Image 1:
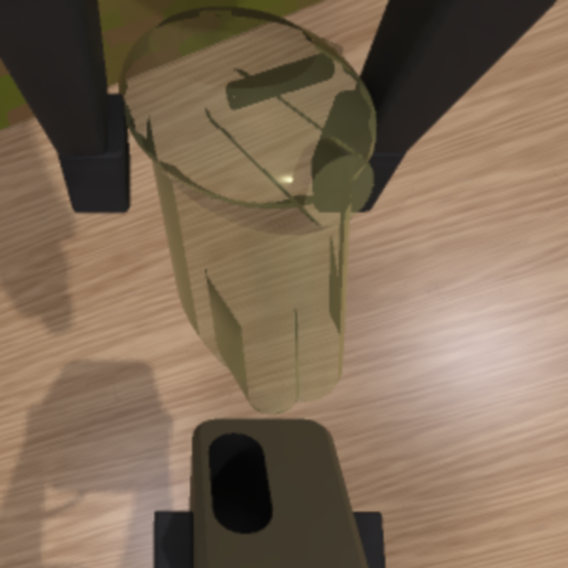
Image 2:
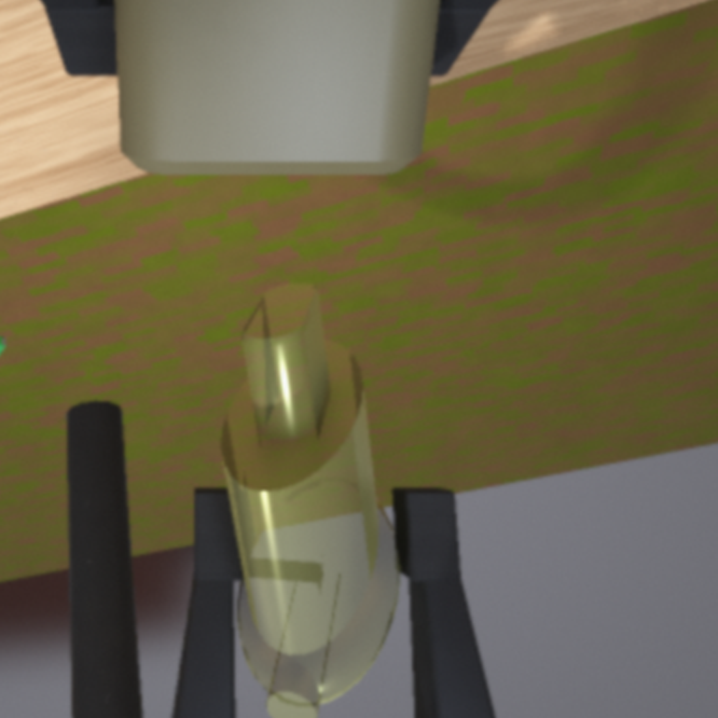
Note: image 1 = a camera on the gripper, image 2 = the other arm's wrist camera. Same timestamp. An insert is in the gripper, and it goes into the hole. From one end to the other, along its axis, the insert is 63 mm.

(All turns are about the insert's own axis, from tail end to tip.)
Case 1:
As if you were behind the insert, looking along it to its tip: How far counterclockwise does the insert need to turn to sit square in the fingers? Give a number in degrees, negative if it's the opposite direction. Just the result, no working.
-18
